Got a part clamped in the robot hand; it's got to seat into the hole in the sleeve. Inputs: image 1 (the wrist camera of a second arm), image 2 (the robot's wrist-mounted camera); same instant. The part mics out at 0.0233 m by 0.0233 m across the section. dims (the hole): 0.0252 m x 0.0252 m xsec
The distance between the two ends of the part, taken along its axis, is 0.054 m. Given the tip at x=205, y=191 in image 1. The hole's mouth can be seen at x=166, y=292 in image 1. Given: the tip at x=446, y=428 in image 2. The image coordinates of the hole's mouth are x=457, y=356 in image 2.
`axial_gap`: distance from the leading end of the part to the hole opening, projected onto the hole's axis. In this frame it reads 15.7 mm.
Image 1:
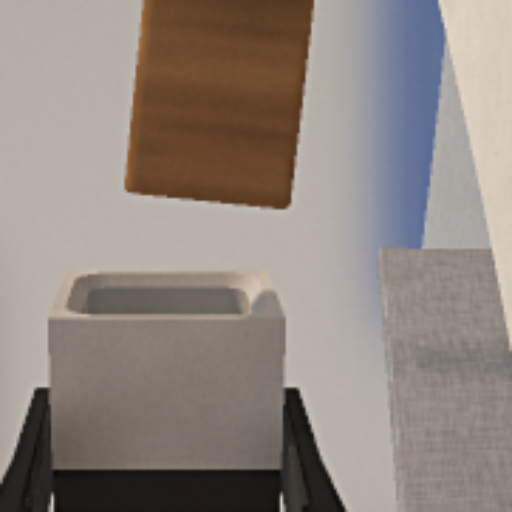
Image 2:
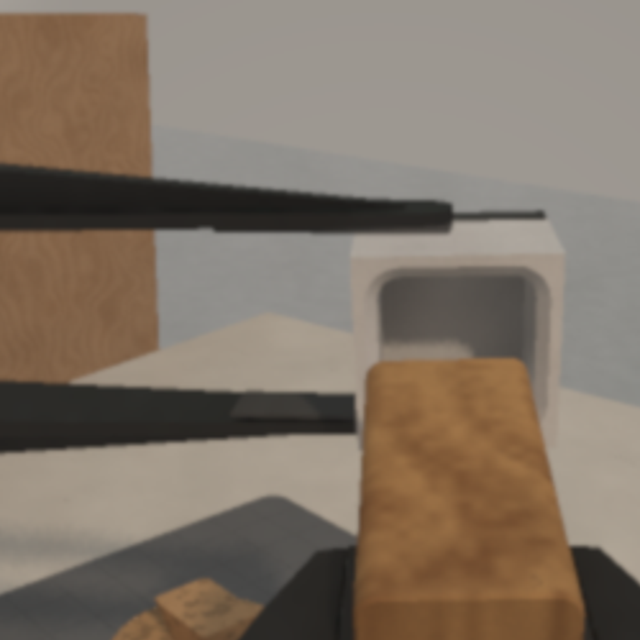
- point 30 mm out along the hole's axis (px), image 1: x=166, y=92
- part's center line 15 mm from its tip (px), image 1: x=216, y=89
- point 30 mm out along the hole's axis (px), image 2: x=466, y=433
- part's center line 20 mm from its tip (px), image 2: x=452, y=504
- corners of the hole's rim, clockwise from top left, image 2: x=375, y=281, x=539, y=277, x=534, y=427, x=380, y=429
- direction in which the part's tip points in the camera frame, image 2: [0.01, -0.50, 0.86]
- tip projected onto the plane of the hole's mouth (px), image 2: x=443, y=389
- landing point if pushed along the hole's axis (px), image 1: x=204, y=295
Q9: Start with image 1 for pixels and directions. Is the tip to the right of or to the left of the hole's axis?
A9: right
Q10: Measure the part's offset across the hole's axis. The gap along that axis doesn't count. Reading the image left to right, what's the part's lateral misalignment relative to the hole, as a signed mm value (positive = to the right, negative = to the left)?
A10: +5.6 mm
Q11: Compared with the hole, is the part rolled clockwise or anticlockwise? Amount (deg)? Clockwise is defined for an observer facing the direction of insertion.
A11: 0°
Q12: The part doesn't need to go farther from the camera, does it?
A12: Yes, it does.
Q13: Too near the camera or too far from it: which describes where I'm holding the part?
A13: Too near the camera.
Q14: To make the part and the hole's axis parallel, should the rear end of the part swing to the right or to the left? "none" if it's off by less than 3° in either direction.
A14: left
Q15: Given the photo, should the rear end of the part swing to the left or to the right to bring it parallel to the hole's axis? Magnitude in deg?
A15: 6° left
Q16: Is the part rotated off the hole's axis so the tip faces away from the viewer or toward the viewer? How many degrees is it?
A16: 1° toward
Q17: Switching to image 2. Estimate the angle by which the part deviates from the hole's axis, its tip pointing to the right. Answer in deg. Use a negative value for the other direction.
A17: 0
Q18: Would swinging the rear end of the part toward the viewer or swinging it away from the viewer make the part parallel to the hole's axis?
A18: toward
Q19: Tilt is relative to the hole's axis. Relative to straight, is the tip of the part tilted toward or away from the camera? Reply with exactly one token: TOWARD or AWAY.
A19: TOWARD
